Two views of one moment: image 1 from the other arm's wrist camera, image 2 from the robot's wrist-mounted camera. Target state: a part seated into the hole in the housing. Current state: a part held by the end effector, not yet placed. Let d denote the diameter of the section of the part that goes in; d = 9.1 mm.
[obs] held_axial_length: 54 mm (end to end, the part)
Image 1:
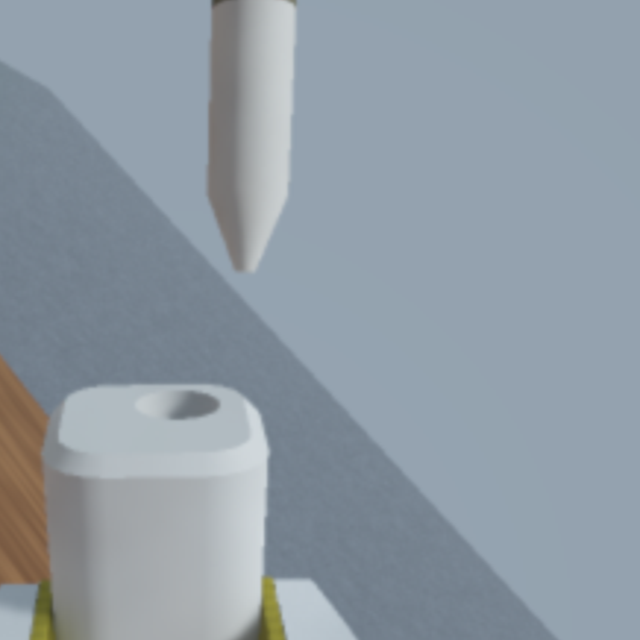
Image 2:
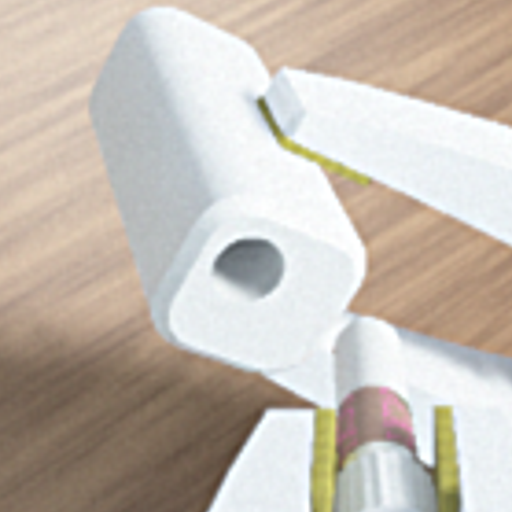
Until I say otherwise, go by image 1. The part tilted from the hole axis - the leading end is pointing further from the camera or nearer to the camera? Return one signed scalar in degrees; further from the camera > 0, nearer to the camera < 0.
-18

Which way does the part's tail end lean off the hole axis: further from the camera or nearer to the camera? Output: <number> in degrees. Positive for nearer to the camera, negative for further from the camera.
-18

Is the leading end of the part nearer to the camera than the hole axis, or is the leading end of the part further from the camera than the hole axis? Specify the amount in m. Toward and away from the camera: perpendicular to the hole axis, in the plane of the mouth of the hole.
0.009 m nearer

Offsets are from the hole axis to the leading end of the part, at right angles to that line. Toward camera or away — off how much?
9 mm toward the camera.
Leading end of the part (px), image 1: [244, 271]
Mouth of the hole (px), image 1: [178, 404]
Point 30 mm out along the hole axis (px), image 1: [178, 154]
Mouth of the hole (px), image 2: [248, 270]
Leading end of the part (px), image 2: [363, 323]
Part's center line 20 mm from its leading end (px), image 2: [371, 392]
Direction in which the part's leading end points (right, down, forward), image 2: [-0.05, -0.53, 0.85]
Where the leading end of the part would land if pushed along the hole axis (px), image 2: [326, 251]
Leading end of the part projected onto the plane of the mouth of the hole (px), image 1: [239, 429]

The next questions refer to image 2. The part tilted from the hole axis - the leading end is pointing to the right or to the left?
Right

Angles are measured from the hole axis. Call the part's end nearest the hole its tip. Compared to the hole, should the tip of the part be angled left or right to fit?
Left.
